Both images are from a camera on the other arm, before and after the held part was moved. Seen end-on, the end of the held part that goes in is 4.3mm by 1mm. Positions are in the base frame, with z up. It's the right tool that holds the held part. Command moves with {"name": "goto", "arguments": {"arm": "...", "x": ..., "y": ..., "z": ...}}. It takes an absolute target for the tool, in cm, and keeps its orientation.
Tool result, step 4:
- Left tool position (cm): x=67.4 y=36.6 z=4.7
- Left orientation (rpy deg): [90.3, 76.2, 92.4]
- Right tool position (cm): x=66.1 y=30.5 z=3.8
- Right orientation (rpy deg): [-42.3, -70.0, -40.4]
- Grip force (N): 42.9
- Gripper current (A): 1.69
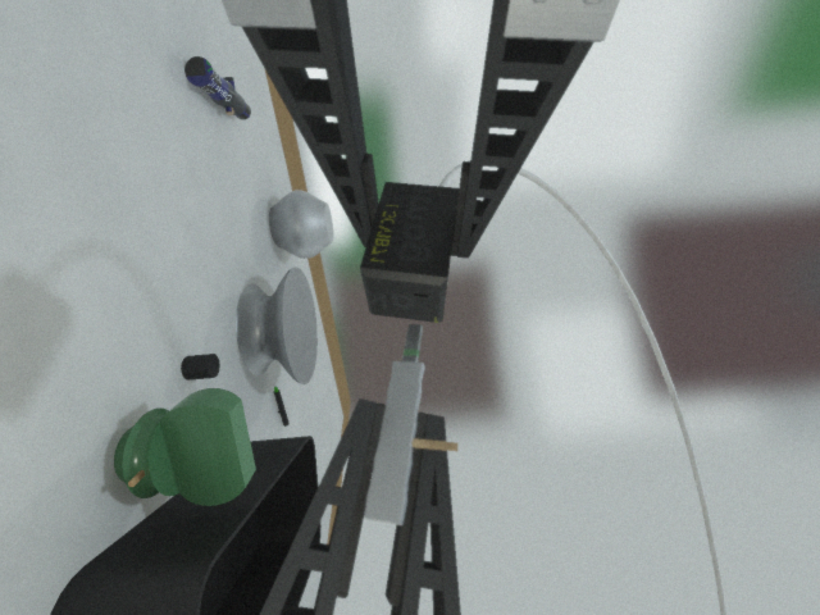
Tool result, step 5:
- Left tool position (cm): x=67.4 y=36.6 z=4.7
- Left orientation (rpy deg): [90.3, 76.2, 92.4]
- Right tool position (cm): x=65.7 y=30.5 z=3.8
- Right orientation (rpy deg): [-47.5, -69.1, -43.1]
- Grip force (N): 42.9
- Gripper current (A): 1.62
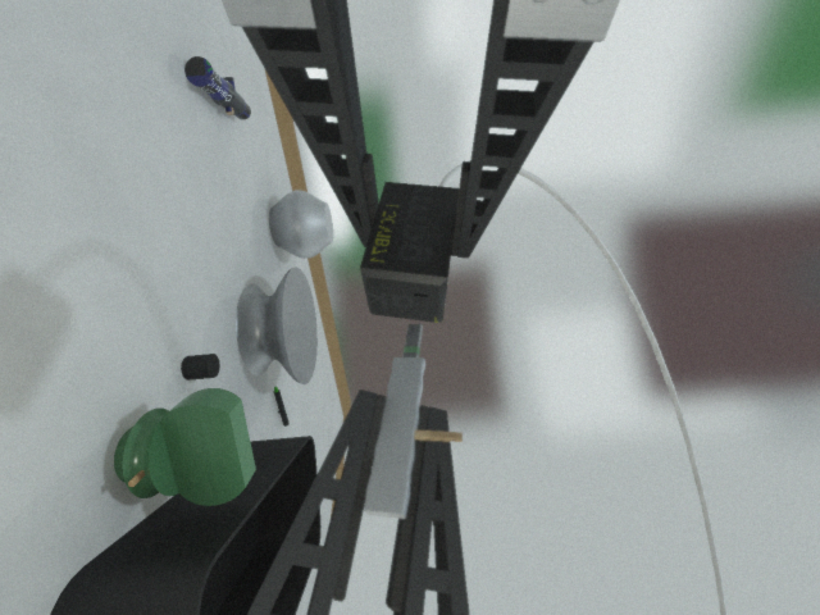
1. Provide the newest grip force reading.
42.9 N
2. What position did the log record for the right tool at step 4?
x=66.1 y=30.5 z=3.8
